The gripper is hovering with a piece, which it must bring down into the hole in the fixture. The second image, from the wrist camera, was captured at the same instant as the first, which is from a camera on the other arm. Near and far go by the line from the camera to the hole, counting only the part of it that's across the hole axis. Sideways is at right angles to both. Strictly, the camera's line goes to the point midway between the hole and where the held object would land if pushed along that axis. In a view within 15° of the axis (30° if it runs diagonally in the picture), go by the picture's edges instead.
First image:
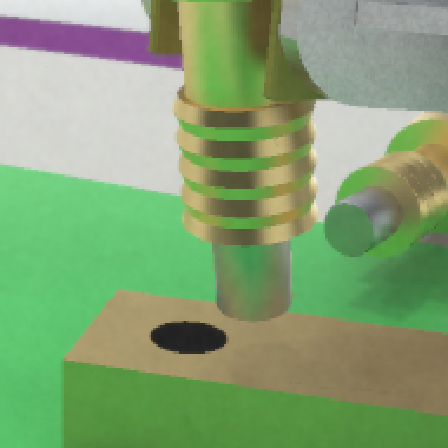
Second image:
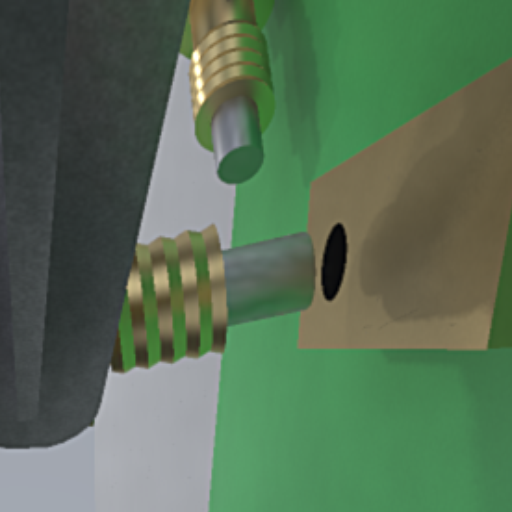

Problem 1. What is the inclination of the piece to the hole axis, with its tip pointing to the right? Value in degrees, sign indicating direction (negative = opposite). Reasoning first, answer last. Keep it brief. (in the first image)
Tip at (254, 303)
30 mm back along its center line: (244, 108)
If it were straight, that would be at (267, 101)
The difference has a component of 23.2 px to the left
At about 7.35 px/mm, that's 23.2 / 7.35 = 3.2 mm
Its tail end leans asin(3.2 / 30) = 6° that way, so its tip points to the right
So: 6
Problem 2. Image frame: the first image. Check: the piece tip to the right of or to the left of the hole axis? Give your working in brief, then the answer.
Tip at (254, 303), hole at (188, 337)
Gap along the axis ≈ 7.6 mm
Pushed straight in, it lands at (251, 350)
Its miss has a component of 63.1 px to the right
Scale that way ≈ 6.66 px/mm
Offset = 63.1 / 6.66 = 9.5 mm
So: right
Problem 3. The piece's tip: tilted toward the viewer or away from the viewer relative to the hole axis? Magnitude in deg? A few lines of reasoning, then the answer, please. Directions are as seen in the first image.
If it were straight, the piece would be seen about 67° from end-on
It's seen about 61° from end-on
Its tail end leans 67 - 61 = 6° toward the viewer, so its tip points away from the viewer
So: 6 deg away
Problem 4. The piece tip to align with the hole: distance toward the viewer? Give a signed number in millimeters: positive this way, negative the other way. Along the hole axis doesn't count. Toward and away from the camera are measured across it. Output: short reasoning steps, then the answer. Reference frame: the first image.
The first image: tip at (254, 303), hole at (188, 337)
The second image: tip at (307, 271), hole at (333, 263)
Let g be the gap along the axis, d the offset away from the first image's camera, and s the offset to the right in the first image
s ≈ 9.5 mm
In the first image it looks 5.4 mm out along the axis: 0.91 g + 0.42 d - 0.01 s = 5.4
In the second image it looks 0.8 mm across the axis (down is positive): -0.97 d - 0.25 s = 0.8
Solving: g = 7.5 mm, d = -3.3 mm
So: -3.3
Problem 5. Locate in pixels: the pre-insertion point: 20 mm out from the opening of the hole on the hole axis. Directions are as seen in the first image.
(194, 211)
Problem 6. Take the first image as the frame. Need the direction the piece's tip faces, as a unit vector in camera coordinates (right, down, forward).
[0.10, 0.87, 0.48]
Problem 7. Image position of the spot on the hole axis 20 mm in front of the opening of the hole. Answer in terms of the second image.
(215, 272)
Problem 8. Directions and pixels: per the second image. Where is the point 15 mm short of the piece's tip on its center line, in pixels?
(211, 292)
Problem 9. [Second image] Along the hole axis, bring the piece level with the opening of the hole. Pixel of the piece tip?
(355, 267)
